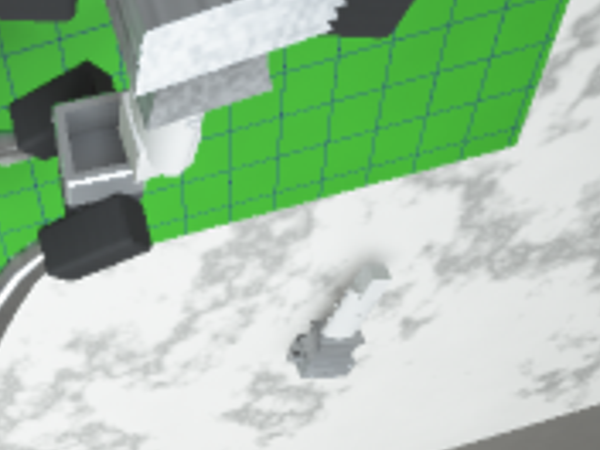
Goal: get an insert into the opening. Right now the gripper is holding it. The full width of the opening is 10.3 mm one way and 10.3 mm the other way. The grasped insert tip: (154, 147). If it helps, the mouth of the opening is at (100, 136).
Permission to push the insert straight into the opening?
No. Twist the insert 7 degrees clockwise, as seen from its rear end. Move the insert 9 mm left and 2 mm farther from the camera. Then guide it straight in.
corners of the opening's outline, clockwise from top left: (63, 112), (126, 98), (137, 160), (74, 173)
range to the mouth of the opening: 14.7 cm
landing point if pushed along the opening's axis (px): (153, 150)
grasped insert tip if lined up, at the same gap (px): (100, 132)
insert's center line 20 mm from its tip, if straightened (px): (165, 91)
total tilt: 0 degrees
